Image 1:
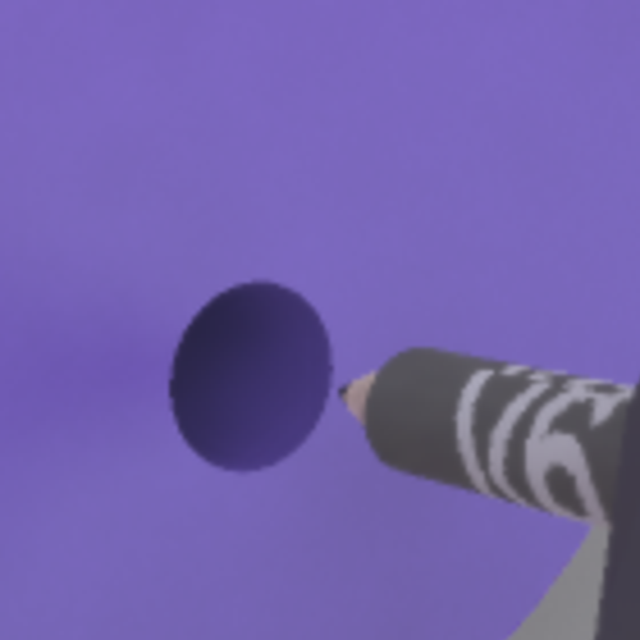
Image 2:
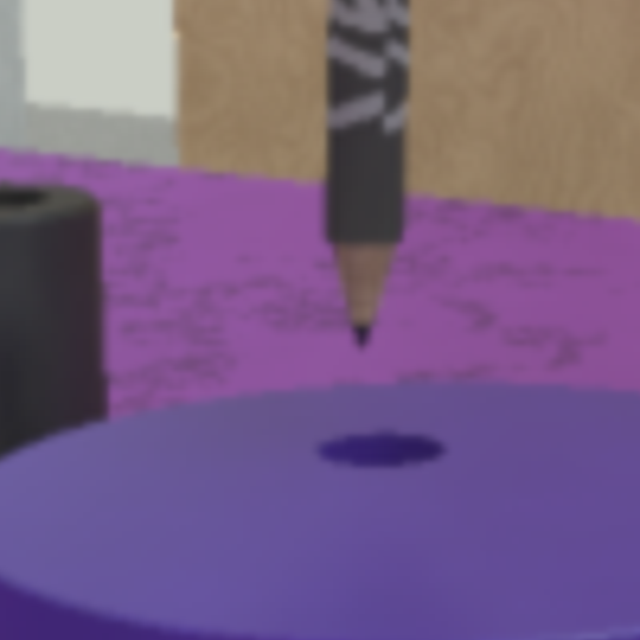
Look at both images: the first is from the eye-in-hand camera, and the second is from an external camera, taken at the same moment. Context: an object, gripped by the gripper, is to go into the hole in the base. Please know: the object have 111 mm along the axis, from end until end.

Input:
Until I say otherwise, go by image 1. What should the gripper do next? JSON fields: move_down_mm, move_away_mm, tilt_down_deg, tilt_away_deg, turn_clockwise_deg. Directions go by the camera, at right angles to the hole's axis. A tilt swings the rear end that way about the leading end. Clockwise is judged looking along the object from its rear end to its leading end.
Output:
{"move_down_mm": -0.3, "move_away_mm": -2.1, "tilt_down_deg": -2, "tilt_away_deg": 2, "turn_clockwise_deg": 0}
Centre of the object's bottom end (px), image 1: (343, 392)
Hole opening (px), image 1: (252, 375)
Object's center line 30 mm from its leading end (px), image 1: (537, 437)
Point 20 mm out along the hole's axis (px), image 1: (374, 392)
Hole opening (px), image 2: (381, 449)
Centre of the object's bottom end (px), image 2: (361, 348)
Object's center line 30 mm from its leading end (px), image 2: (367, 80)
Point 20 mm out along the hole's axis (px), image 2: (378, 275)
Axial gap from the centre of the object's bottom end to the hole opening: 11.6 mm
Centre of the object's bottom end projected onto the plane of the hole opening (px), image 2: (363, 448)
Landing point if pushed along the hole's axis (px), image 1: (274, 382)
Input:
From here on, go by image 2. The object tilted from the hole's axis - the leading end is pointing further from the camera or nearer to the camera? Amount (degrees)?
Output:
Nearer, 2.1 degrees
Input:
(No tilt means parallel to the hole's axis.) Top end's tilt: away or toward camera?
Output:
away
